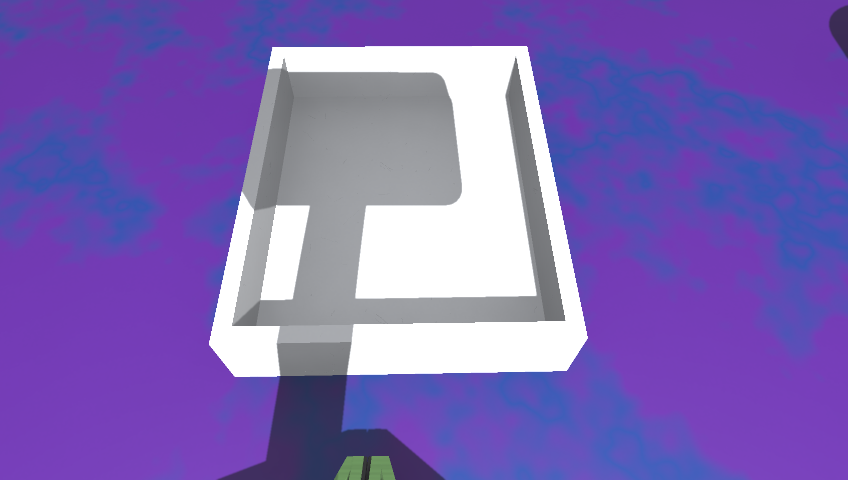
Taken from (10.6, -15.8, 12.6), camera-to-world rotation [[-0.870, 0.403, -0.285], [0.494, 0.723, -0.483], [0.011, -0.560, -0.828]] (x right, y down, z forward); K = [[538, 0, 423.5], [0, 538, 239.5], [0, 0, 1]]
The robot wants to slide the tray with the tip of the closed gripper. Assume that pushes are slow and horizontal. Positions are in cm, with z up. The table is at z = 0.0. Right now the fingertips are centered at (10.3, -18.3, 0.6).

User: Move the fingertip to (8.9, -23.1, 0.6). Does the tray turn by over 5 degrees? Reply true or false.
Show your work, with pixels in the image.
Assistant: The push goes from (368, 471) to (336, 270).
In the image, it goes mostly up.
The center of mass is at (401, 196).
The push's line passes left of the center of mass.
Pushing up, left of the center of mass, turns it clockwise.
Answer: true

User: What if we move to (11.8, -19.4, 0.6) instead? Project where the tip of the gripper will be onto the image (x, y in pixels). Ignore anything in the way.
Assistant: (281, 456)

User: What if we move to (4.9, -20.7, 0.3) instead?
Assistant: (513, 279)

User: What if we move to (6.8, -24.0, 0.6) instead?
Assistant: (391, 214)
